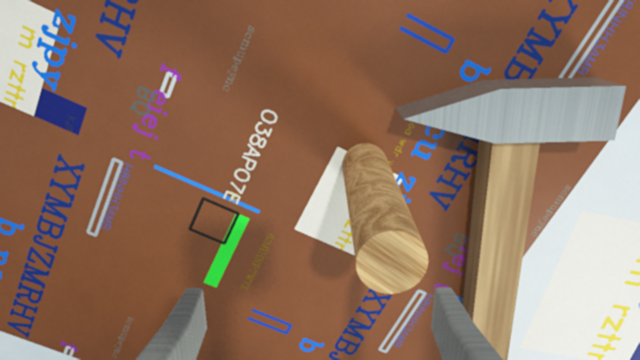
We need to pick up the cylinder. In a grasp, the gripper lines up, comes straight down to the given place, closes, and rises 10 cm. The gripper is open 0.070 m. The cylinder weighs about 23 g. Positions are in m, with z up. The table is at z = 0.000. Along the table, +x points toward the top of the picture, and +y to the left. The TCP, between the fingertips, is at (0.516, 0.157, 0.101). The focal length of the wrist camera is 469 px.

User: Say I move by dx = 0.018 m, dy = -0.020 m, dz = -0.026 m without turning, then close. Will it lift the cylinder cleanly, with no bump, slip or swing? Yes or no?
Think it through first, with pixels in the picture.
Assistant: Open fingertips: (276, 218) and (478, 217)
Their height above the table: 0.075 m
Way in: clear.
The fingers overlap it by 0.019 m from their tips.
Width at the pads: 0.022 m
Once gripped, the pads press on it head-on.
Weight: about 23 g
Center of mass: (375, 202), 0.006 m horizontally from the middle of where it's gripped
The pads can hold that.
Answer: Yes
